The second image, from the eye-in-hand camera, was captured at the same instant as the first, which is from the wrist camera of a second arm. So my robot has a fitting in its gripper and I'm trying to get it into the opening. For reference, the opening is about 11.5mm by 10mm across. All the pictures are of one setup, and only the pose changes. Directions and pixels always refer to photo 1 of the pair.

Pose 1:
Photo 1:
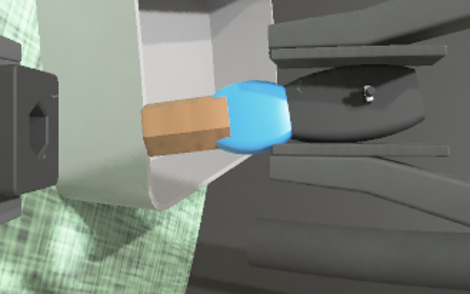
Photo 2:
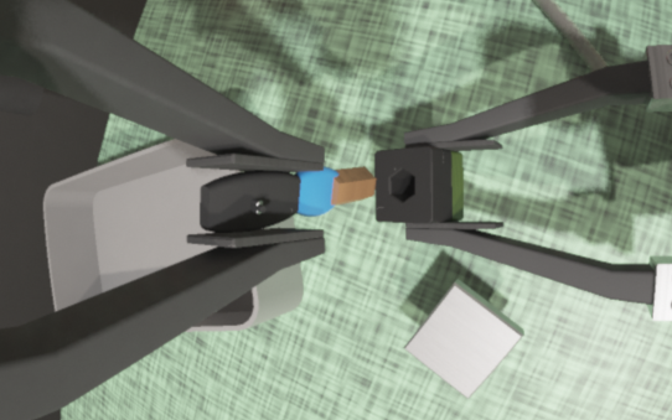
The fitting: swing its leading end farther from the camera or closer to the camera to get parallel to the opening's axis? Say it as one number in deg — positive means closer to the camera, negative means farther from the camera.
-2
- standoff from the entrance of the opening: 23.4 mm

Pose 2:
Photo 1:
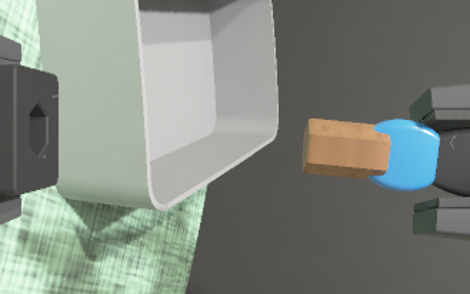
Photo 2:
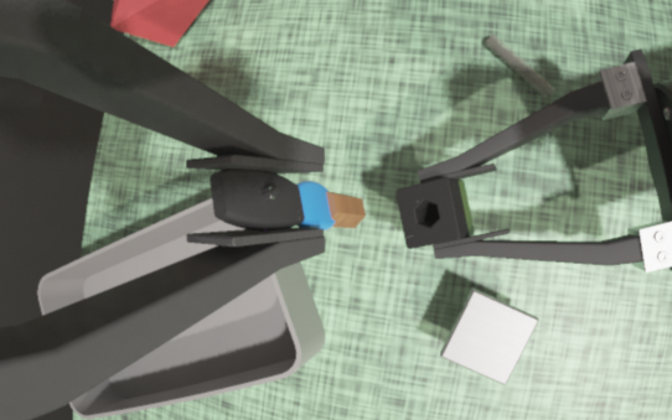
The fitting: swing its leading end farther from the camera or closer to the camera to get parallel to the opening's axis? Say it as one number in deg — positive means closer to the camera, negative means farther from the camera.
0
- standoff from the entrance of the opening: 55.2 mm

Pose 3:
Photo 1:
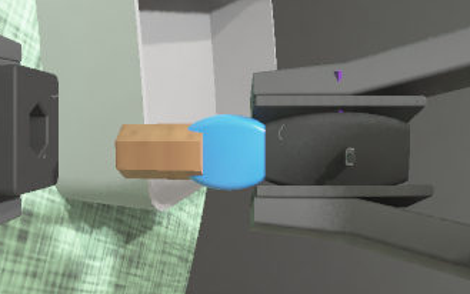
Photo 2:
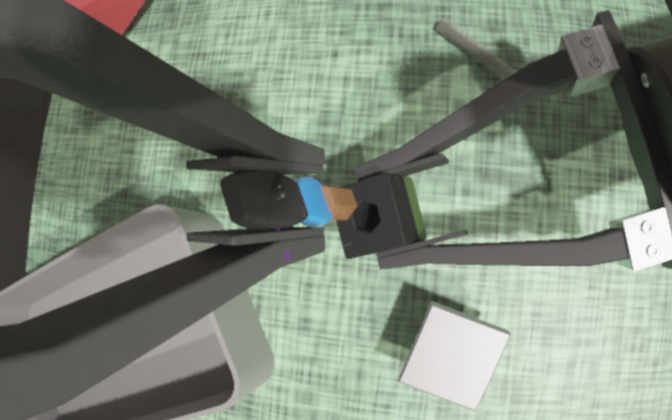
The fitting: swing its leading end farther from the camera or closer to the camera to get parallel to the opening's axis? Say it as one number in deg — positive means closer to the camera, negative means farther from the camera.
5
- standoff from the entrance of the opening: 18.8 mm

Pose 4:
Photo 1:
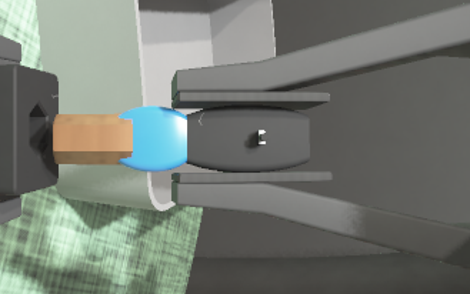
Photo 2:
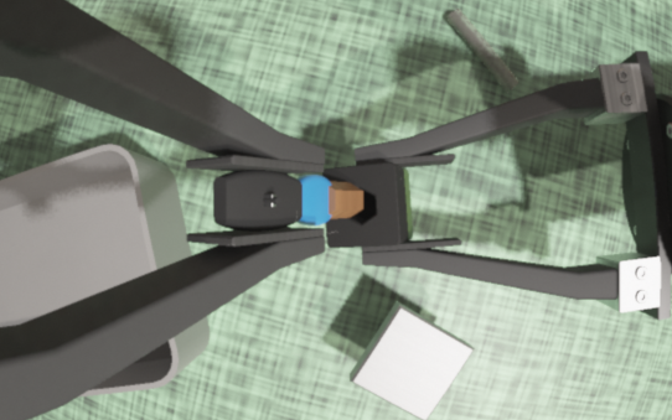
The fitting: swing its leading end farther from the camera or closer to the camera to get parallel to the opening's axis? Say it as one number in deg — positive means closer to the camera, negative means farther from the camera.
-13
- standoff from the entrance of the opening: 2.9 mm

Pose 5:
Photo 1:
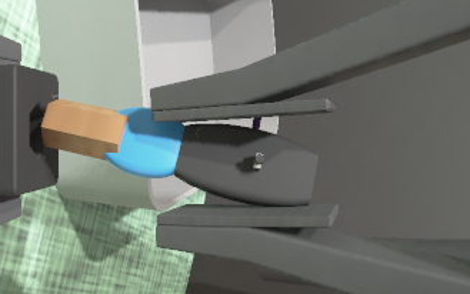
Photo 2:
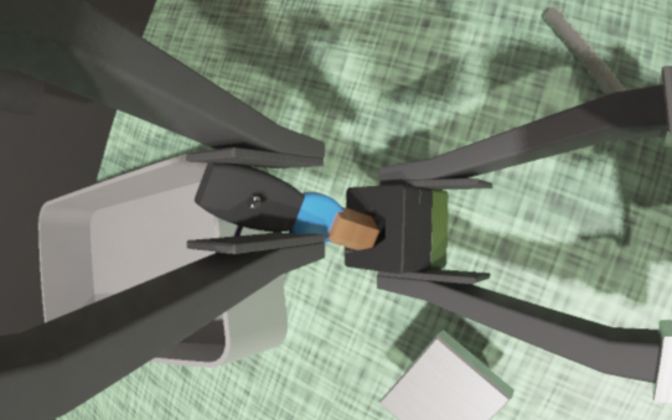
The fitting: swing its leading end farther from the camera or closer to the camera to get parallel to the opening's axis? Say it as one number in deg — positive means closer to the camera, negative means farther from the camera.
0
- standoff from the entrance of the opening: 2.6 mm

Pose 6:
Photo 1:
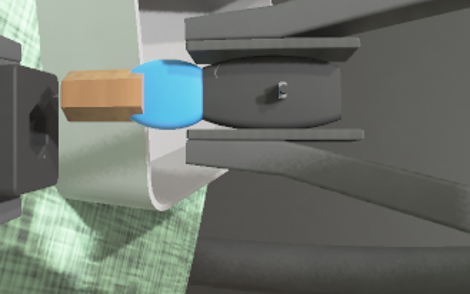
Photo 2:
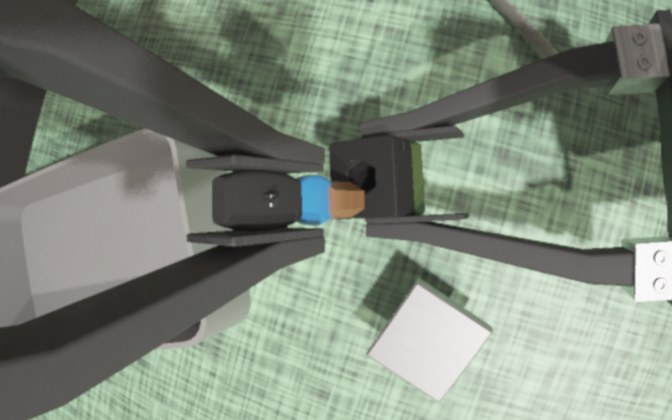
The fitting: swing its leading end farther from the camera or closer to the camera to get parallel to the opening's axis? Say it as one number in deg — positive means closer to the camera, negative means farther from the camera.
0
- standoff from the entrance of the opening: 6.6 mm
